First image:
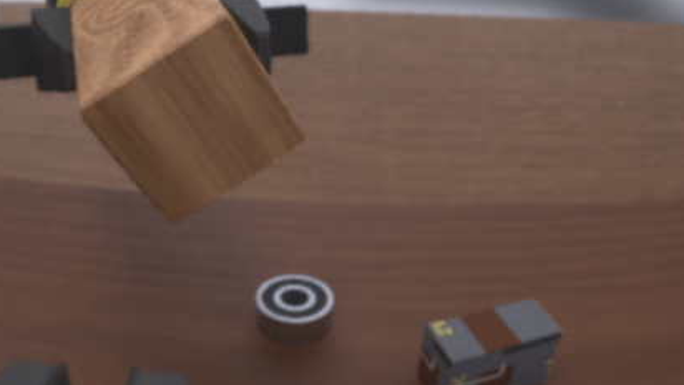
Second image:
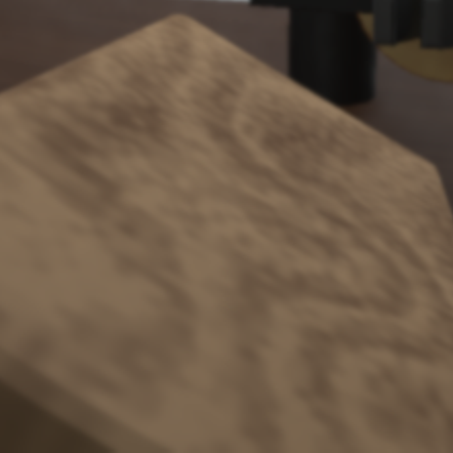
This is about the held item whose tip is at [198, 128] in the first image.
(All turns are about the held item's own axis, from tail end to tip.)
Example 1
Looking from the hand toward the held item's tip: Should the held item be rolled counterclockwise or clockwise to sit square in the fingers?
Counterclockwise
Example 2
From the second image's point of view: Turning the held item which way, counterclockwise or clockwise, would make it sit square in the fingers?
Counterclockwise
